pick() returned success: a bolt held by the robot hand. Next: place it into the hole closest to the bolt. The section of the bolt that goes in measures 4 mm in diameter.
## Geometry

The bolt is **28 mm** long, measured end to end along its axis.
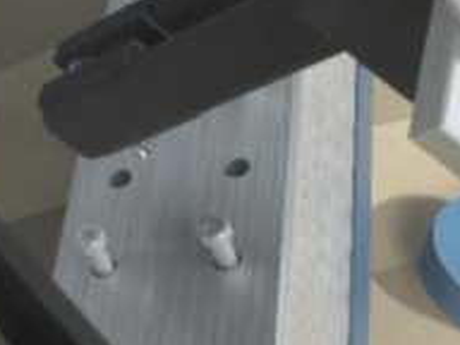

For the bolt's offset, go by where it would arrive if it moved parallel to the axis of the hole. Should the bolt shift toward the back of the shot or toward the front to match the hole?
Toward the back

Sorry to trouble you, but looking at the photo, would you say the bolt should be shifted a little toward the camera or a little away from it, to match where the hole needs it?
away

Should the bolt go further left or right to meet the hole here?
left

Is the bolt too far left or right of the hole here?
right
